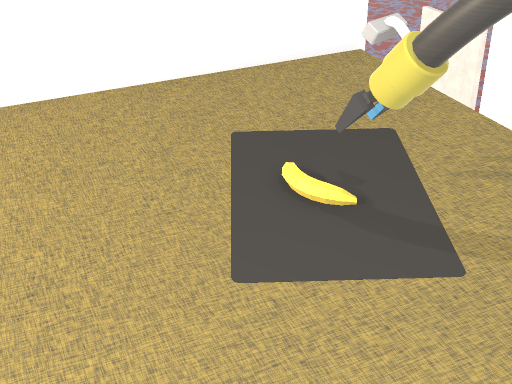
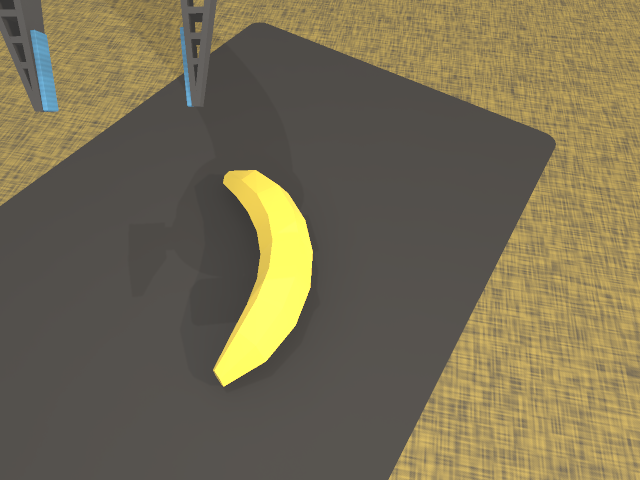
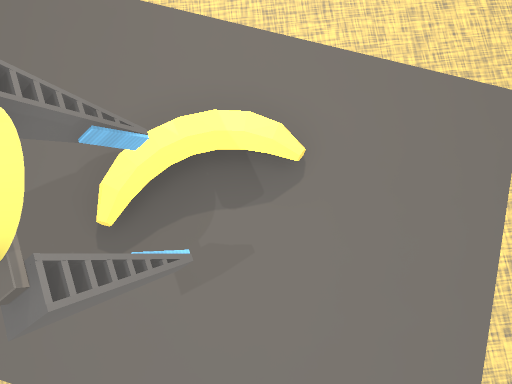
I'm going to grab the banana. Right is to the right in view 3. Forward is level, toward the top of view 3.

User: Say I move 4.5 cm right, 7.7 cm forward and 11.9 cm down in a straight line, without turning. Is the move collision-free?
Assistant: No
